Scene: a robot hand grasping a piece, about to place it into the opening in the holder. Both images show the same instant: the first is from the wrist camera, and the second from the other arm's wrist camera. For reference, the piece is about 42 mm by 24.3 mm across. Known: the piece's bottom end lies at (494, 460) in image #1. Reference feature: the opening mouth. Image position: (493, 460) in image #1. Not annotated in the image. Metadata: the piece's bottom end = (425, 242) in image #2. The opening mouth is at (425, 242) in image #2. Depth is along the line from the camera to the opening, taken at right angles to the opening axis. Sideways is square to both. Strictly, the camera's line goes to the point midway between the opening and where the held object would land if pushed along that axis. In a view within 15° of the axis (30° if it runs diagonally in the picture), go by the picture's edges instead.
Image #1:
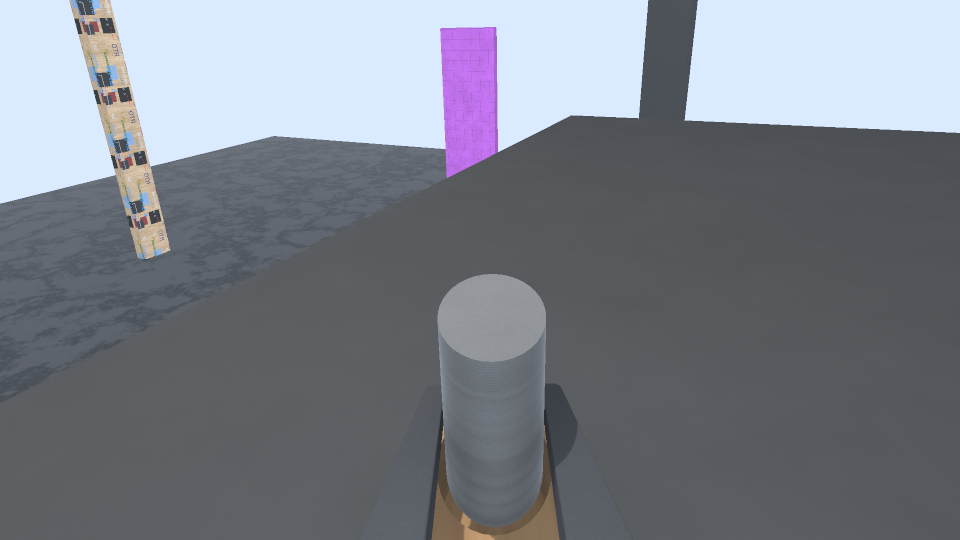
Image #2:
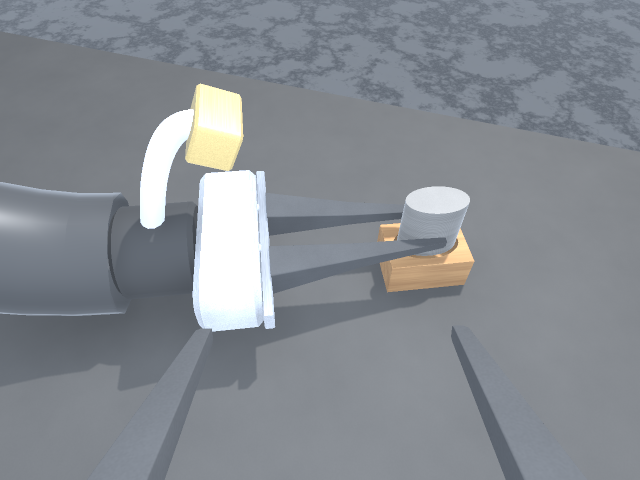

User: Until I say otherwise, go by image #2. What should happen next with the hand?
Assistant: It's lined up and straight, so slide it straight in.
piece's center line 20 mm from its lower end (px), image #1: (493, 394)
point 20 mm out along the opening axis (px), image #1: (492, 394)
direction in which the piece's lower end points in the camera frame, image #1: [0.02, 0.92, 0.38]
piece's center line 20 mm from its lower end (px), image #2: (431, 223)
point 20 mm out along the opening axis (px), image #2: (431, 223)
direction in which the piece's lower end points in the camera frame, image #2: [-0.02, 0.66, 0.75]
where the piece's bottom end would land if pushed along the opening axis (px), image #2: (425, 242)
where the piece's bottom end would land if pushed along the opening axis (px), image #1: (494, 461)
